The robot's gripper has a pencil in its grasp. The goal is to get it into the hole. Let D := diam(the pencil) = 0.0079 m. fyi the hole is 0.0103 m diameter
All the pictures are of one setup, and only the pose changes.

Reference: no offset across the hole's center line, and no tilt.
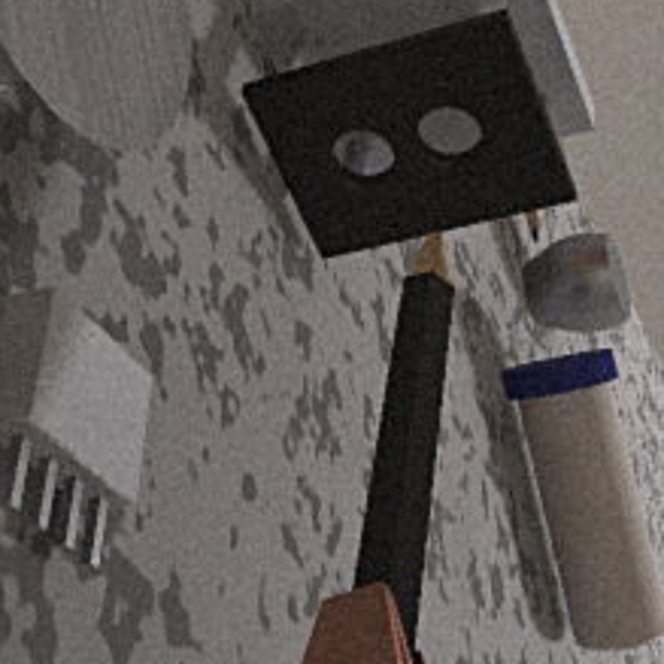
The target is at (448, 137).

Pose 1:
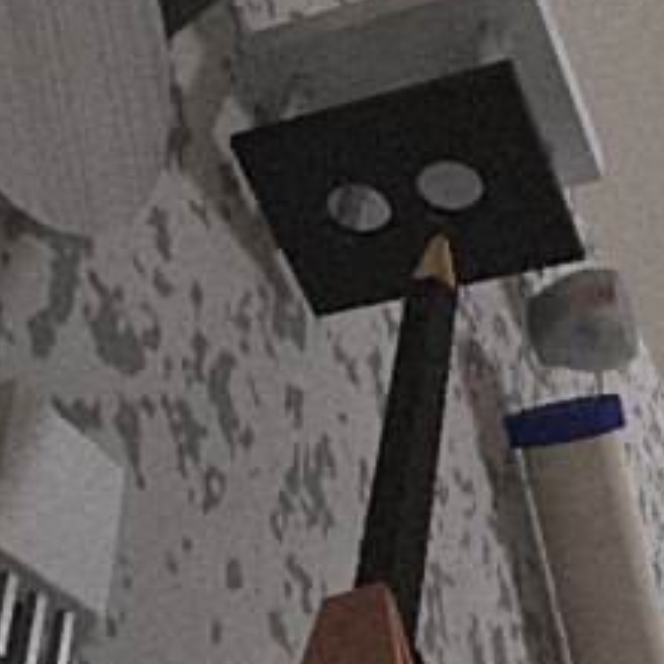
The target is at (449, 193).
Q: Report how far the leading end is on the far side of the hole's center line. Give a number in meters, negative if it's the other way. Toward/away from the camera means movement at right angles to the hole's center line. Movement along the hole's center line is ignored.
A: 0.0000
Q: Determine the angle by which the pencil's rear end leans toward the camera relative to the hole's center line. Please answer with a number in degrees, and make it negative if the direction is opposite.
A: 0
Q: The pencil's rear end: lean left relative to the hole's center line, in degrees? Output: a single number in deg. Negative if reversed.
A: 0
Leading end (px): (442, 225)

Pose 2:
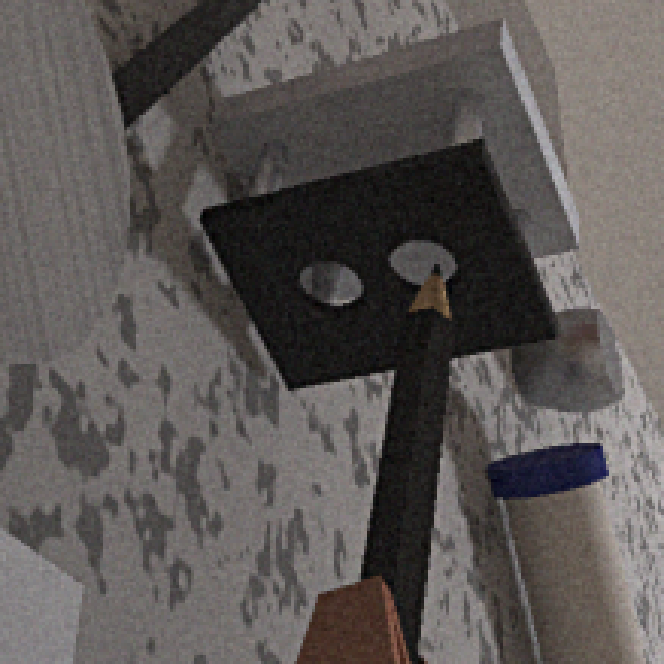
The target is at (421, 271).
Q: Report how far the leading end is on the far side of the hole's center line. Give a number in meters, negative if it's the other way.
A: -0.0016
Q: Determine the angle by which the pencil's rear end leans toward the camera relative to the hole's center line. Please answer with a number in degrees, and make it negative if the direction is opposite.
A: +6
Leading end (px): (436, 265)

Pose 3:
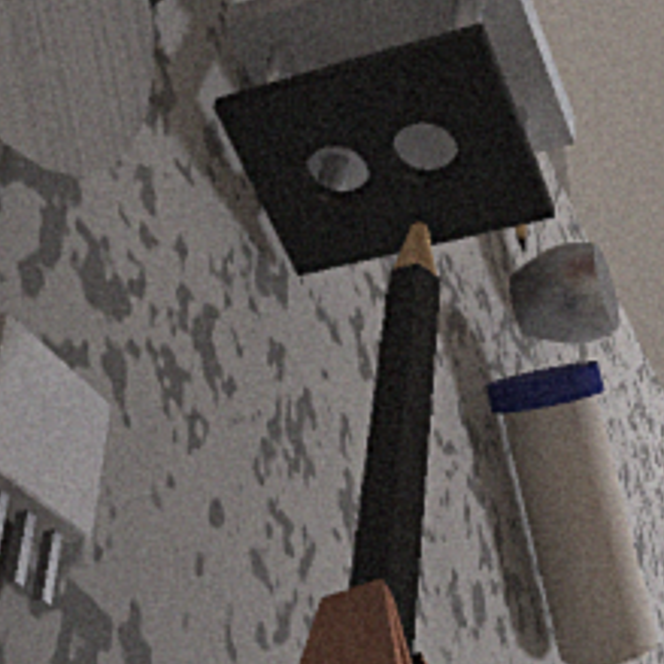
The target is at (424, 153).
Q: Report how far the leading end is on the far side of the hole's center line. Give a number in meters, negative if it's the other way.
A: -0.0015
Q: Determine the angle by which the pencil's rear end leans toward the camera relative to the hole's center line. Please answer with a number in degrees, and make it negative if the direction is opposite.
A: -1
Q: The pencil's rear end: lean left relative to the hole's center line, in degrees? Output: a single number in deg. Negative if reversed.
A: -2
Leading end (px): (420, 212)

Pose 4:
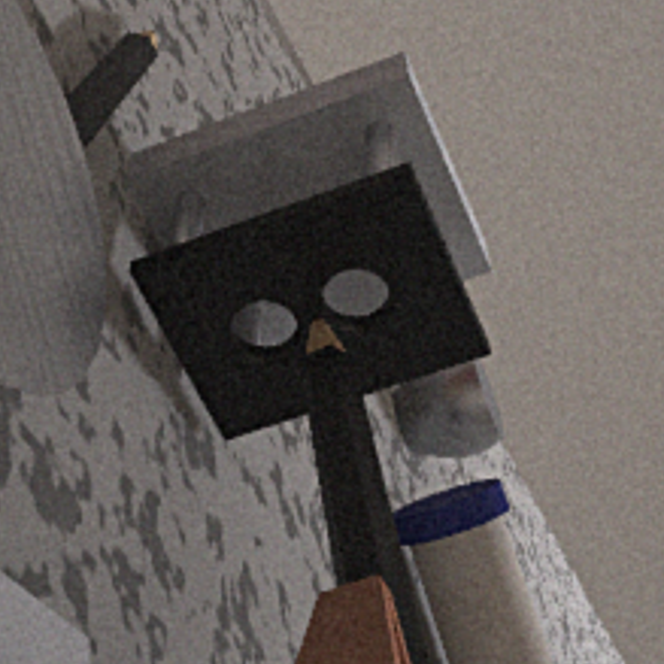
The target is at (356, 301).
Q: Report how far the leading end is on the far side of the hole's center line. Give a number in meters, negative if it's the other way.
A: +0.0018
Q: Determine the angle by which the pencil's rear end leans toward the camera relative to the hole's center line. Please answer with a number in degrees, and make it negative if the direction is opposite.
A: +8
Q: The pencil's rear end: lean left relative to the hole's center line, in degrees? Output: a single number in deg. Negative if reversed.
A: -5
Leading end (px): (316, 313)

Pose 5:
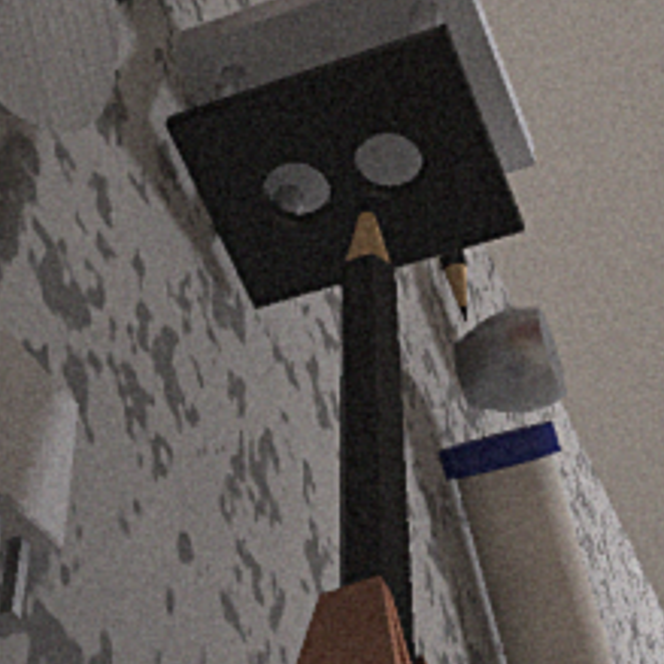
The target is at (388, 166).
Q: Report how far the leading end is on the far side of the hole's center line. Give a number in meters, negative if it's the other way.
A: +0.0014
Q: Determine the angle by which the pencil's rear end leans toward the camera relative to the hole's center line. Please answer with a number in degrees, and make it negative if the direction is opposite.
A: -7
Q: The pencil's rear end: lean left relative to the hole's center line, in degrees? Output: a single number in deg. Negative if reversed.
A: -4
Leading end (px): (366, 201)

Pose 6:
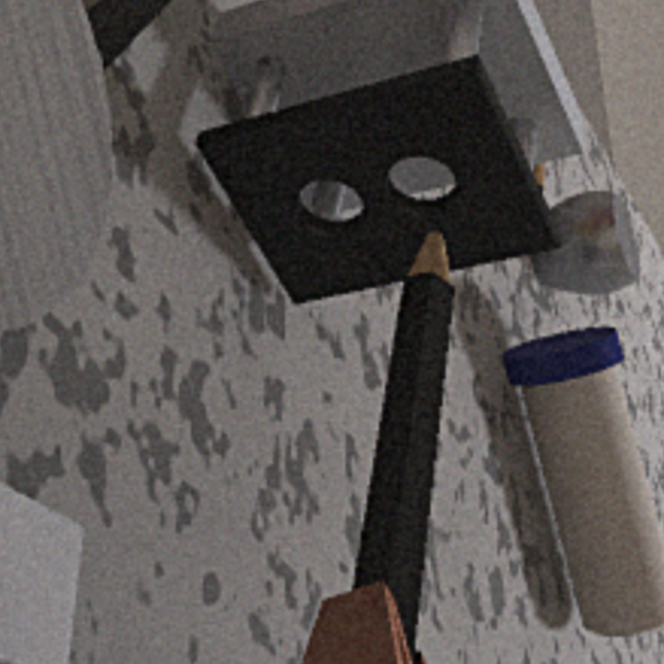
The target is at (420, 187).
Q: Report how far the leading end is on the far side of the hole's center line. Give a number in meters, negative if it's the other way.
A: +0.0019
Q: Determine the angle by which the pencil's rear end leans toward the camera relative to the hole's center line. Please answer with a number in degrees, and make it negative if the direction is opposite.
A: +6
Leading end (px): (437, 221)

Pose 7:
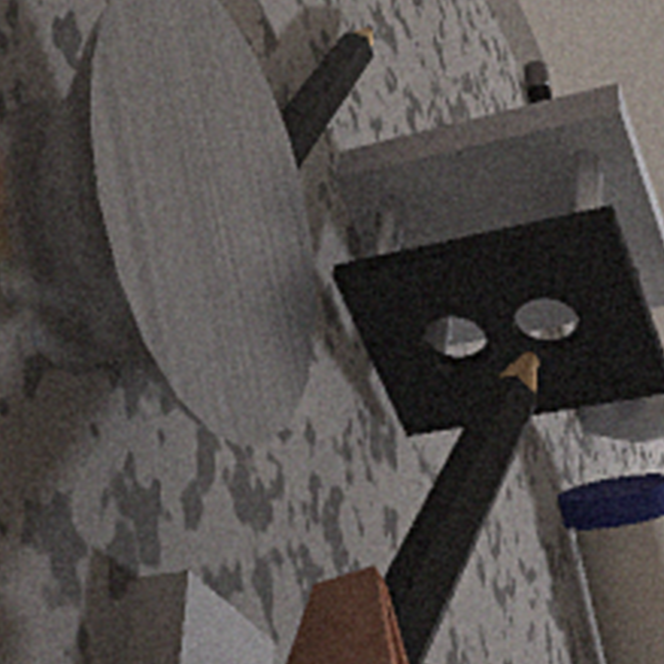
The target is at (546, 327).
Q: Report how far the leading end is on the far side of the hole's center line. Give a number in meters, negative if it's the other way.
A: -0.0048
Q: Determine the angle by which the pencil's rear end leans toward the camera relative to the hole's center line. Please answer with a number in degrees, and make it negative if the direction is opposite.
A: +14
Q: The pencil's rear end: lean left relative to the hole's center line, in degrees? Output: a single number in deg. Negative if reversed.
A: +11
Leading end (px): (535, 347)
